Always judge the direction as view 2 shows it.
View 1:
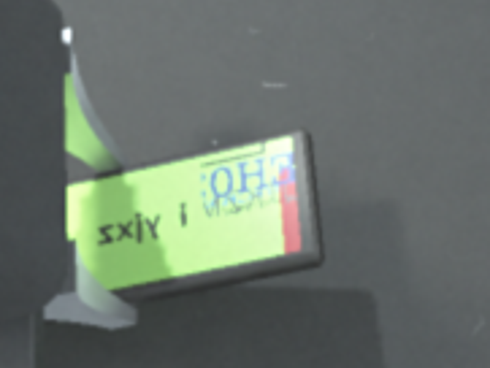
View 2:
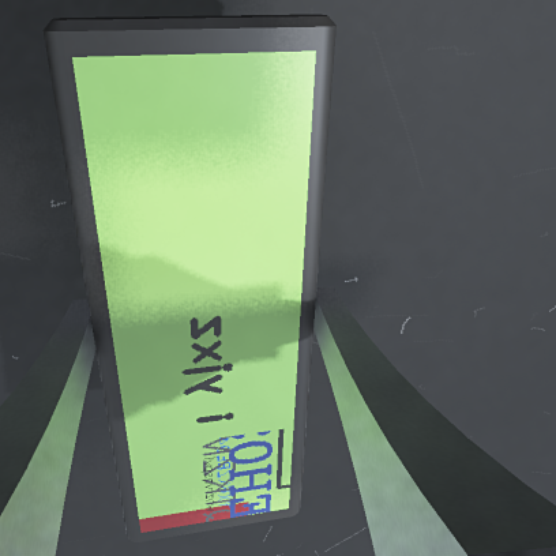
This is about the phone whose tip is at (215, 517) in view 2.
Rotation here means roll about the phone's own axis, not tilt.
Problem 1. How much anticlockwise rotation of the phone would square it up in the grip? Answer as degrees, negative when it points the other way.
-5
